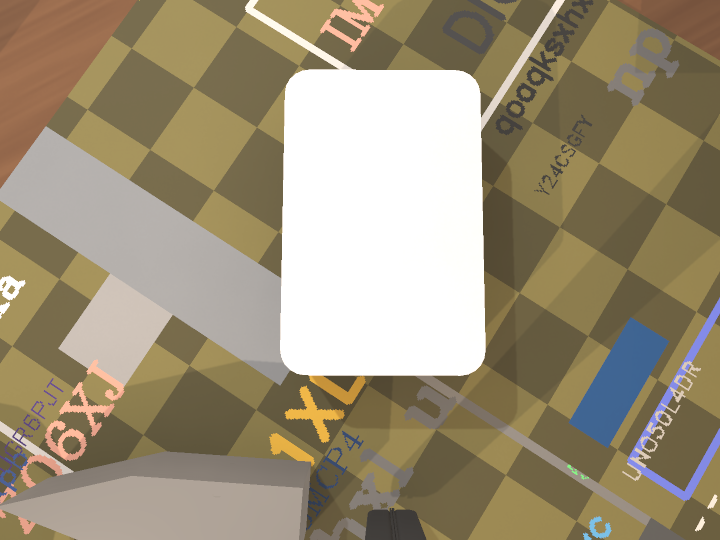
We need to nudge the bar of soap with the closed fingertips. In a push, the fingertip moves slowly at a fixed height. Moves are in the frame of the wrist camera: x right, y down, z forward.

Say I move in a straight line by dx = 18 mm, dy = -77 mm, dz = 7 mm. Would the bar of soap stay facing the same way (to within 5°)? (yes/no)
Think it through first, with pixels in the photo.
The push goes from (391, 516) to (446, 268).
In the photo, it goes mostly up.
The center of mass is at (380, 226). Projected to the push's height, it's at (379, 230).
The push's line passes right of the center of mass.
Pushing up, right of the center of mass, turns it counterclockwise.
Answer: no
